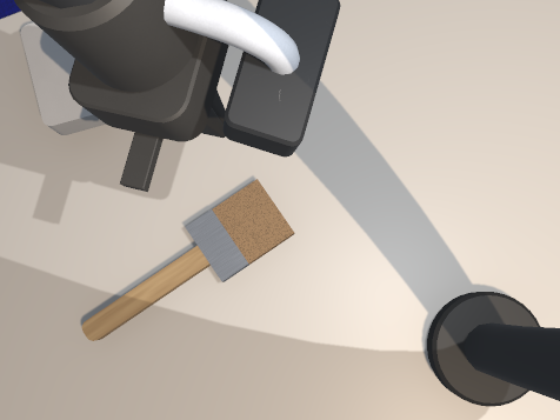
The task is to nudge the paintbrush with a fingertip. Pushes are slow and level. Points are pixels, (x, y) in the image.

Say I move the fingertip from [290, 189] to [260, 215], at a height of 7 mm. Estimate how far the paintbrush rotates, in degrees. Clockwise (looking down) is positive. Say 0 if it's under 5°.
0
